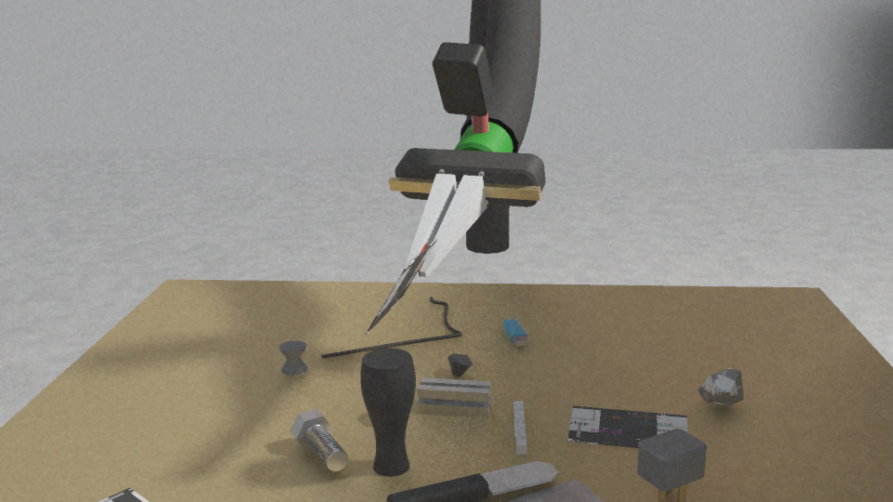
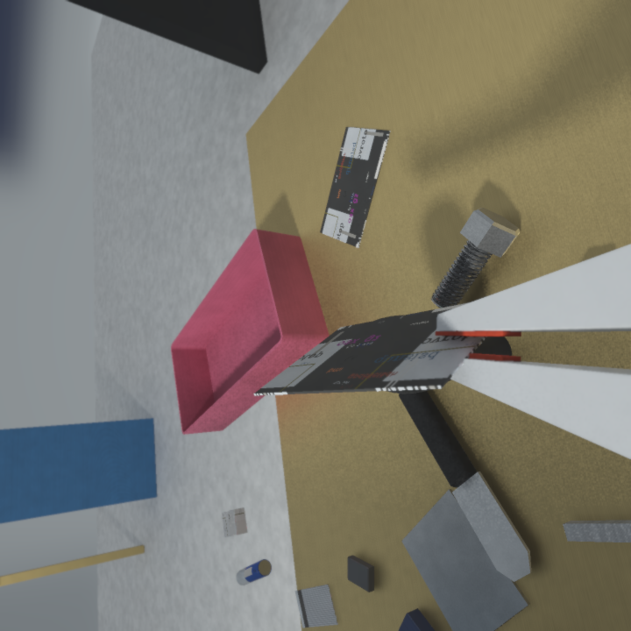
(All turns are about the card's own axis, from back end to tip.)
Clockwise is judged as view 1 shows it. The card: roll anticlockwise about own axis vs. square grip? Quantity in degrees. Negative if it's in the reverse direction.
-31

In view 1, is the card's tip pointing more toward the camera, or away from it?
toward

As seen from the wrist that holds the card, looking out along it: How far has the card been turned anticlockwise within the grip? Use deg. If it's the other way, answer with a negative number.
31
